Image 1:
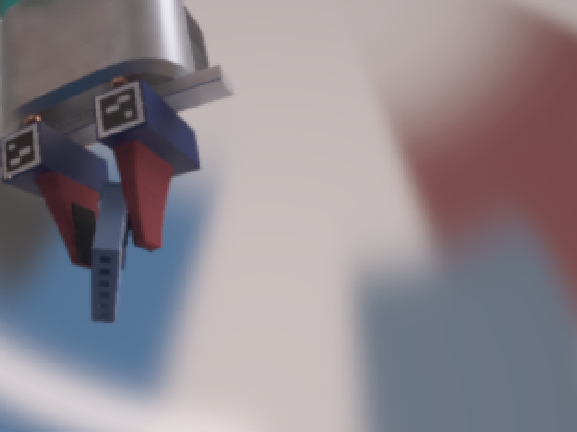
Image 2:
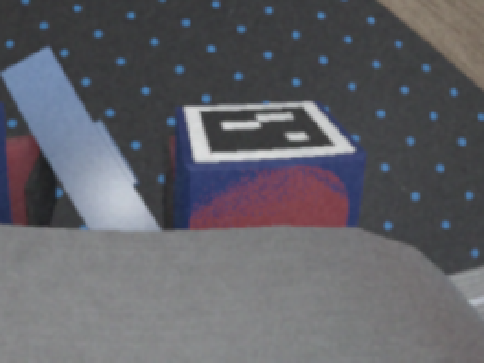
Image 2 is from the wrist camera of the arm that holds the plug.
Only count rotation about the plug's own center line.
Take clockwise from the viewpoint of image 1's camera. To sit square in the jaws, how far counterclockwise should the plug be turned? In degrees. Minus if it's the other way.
32
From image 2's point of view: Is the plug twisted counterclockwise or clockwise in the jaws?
Counterclockwise
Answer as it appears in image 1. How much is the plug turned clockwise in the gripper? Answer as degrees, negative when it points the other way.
32
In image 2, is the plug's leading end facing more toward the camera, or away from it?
Away
